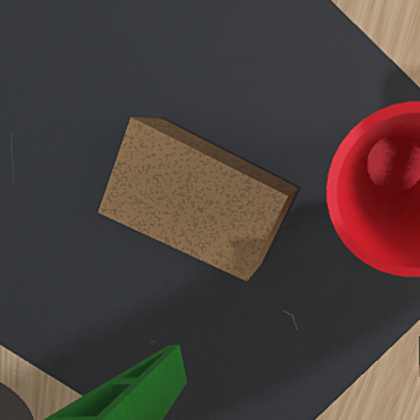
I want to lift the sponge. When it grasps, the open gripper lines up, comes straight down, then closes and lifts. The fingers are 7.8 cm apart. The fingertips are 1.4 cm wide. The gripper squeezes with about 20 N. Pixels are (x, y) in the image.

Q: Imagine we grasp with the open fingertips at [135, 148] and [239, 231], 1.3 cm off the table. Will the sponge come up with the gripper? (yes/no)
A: no
